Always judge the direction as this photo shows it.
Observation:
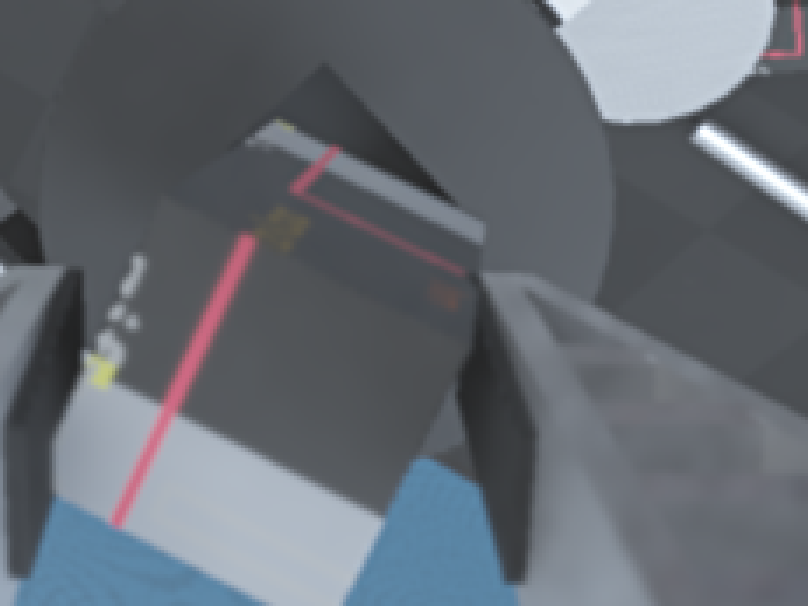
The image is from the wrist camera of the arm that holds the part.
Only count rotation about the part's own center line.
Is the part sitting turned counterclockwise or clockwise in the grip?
clockwise
